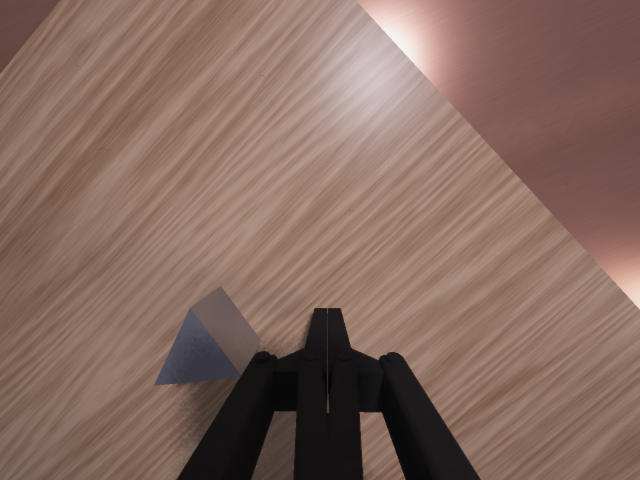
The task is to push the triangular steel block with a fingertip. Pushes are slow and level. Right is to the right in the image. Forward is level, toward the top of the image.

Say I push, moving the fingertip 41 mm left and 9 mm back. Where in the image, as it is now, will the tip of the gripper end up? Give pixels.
(240, 337)

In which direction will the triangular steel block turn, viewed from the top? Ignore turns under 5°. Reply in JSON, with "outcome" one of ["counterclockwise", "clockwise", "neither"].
{"outcome": "clockwise"}
